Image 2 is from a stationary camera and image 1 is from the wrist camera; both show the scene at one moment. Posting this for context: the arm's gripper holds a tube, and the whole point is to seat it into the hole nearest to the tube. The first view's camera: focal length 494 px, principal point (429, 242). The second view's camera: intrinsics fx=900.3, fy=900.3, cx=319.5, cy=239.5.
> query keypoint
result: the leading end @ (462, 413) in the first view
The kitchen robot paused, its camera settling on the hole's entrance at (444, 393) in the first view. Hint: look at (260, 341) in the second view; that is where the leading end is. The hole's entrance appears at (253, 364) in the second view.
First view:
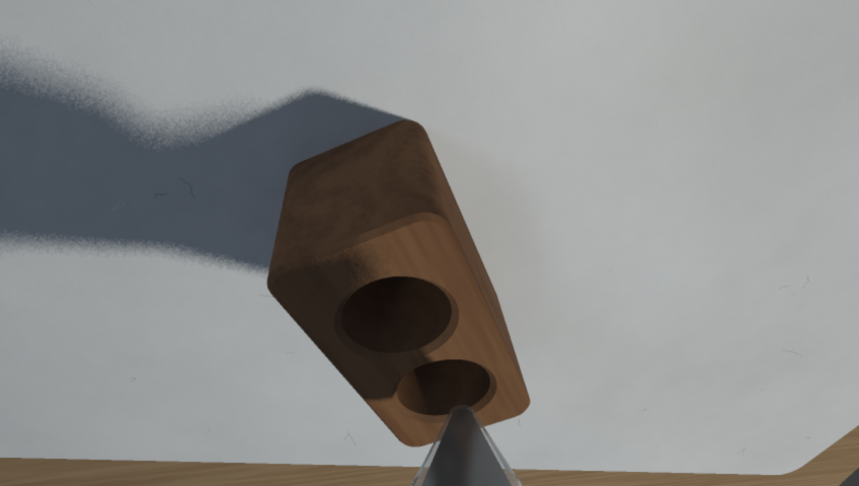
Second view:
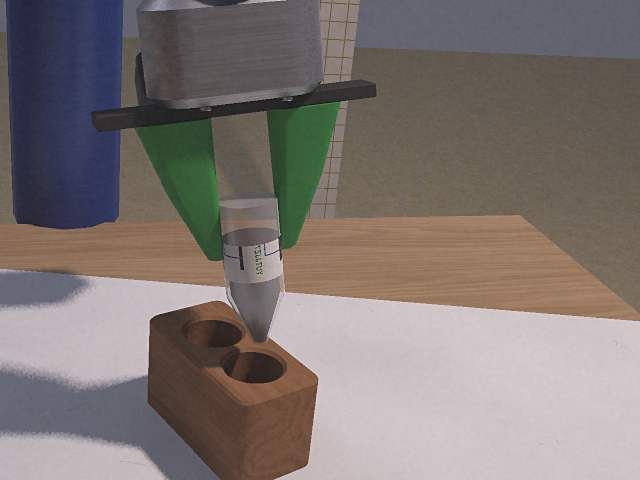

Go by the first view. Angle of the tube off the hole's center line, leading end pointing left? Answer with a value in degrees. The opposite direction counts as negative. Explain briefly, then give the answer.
Leading end at (462, 413)
10 mm back along its center line: (463, 445)
If it were straight, that would be at (468, 448)
The difference has a component of 4.5 px left
At about 3.96 px/mm, that's 4.5 / 3.96 = 1.1 mm
Its tail end leans asin(1.1 / 10) = 6° that way, so its leading end points right
Final answer: -6
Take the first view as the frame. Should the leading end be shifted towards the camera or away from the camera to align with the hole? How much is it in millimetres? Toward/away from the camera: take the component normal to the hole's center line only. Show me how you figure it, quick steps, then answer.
The first view: leading end at (462, 413), hole at (444, 393)
The second view: leading end at (260, 341), hole at (253, 364)
Let g be the gap along the axis, d the offset away from the first view's camera, and s the offset to the right in the first view
s ≈ 3.8 mm
In the first view it looks 5.8 mm out along the axis: 0.83 g + 0.56 d - 0.01 s = 5.8
In the second view it looks 10.6 mm out along the axis: 0.85 g - 0.49 d + 0.21 s = 10.6
Solving: g = 9.5 mm, d = -3.6 mm
Final answer: Away, 3.6 mm
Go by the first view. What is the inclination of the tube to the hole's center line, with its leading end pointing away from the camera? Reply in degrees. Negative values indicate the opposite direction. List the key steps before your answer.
If it were straight, the tube would be seen about 58° from end-on
It's seen about 50° from end-on
Its tail end leans 58 - 50 = 8° towards the camera, so its leading end points away from the camera
Final answer: +8
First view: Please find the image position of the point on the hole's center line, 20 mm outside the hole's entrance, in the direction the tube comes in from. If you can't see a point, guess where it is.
(455, 459)
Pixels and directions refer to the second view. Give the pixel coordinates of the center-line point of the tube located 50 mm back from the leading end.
(250, 237)
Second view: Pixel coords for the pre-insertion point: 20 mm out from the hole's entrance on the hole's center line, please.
(256, 326)
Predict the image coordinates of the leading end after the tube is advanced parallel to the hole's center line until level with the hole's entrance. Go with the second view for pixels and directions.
(258, 359)
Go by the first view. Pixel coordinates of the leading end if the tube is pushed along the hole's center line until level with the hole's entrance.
(456, 383)
